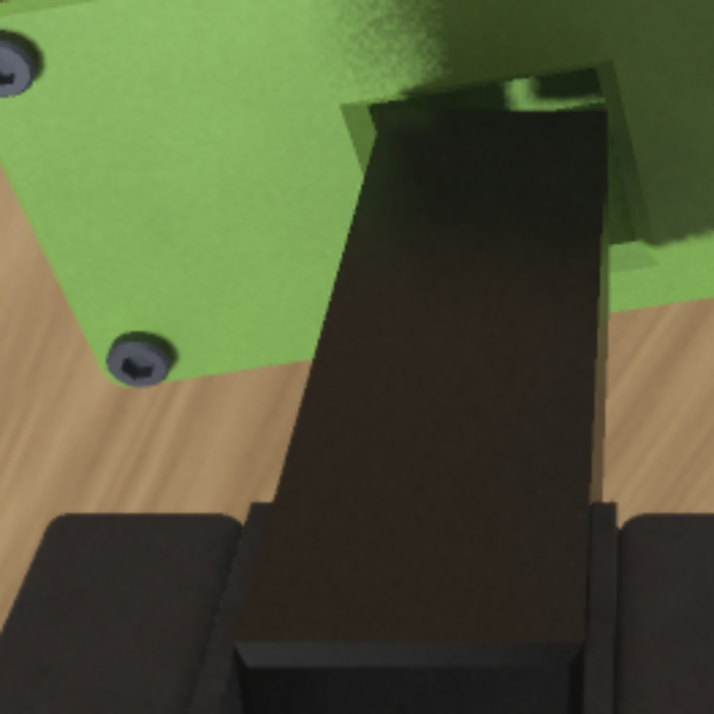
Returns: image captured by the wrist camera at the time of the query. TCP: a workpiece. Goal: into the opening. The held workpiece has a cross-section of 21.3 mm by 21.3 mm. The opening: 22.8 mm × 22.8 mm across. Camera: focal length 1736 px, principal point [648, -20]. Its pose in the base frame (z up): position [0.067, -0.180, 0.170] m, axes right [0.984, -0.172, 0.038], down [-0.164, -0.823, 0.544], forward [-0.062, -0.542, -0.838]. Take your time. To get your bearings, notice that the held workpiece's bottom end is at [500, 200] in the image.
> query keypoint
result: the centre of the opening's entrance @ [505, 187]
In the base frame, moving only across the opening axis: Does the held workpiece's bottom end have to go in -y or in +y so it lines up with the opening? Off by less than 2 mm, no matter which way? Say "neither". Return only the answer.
neither

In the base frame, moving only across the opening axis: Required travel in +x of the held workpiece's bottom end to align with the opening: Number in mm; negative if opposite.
0

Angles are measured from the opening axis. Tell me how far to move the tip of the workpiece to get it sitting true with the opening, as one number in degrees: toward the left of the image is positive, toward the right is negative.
3°

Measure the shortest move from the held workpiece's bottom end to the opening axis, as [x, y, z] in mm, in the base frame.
[0.1, -1.5, 0.0]

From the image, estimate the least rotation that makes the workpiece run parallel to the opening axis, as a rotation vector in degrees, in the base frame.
[8, 1, 0]

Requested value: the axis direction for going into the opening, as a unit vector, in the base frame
[0.00, 0.00, -1.00]

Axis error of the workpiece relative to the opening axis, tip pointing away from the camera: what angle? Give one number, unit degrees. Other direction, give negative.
8

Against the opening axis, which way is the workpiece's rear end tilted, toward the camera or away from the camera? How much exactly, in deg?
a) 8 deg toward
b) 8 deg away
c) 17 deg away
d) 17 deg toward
a

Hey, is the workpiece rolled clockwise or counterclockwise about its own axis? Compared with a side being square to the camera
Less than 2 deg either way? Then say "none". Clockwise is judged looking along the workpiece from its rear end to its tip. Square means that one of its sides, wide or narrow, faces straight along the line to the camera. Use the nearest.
Counterclockwise

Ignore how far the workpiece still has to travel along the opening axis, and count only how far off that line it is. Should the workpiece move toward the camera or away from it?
away

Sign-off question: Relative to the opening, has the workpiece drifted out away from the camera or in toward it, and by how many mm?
In toward the camera, 1 mm

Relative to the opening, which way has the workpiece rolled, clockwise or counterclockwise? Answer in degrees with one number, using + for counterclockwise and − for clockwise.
-10

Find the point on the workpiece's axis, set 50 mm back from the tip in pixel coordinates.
[446, 576]

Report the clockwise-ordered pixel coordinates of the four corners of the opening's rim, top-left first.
[364, 117], [596, 79], [637, 254], [421, 288]

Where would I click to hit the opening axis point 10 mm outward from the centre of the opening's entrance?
[502, 255]

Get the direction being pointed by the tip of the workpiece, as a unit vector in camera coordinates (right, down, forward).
[0.00, -0.43, 0.90]

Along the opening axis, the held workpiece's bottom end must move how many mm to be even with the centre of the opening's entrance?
4 mm

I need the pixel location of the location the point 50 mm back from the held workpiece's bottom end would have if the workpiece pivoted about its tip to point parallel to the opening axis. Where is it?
[477, 641]

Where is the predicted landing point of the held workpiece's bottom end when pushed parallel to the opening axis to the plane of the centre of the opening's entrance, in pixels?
[501, 176]

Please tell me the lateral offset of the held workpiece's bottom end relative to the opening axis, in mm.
2 mm
